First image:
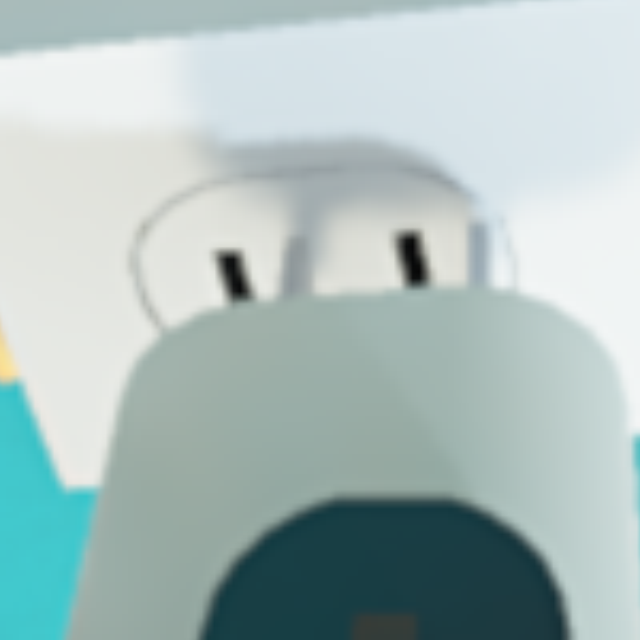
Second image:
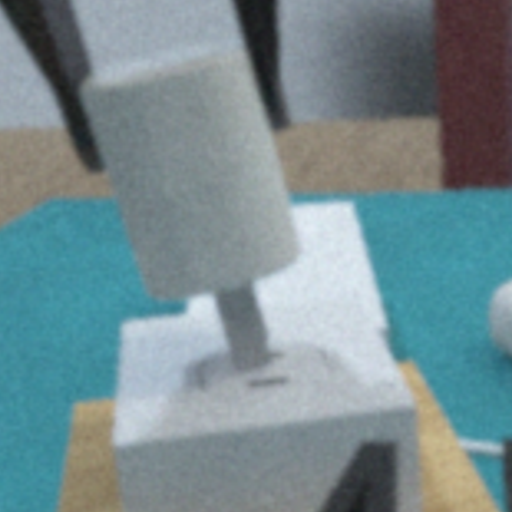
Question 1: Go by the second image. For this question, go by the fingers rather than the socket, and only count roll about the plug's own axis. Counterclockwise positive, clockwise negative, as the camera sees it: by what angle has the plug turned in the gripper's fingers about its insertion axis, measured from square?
5°
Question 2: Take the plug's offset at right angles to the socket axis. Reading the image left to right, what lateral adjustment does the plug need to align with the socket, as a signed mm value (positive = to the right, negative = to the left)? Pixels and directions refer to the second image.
+1.6 mm
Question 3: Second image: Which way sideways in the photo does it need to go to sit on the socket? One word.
right
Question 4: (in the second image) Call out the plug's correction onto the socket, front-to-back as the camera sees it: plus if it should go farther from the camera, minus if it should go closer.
-5.0 mm
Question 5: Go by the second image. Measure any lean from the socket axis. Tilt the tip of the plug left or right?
Left
